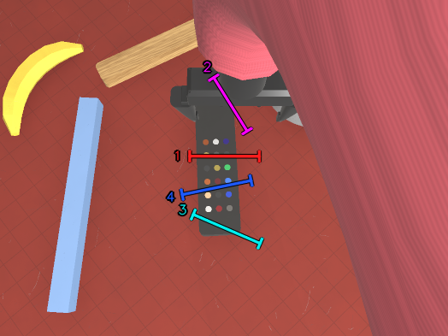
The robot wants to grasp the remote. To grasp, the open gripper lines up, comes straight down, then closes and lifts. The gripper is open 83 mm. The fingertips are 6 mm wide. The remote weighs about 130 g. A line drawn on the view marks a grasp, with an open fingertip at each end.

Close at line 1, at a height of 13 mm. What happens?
It's held firmly, and lifts cleanly.
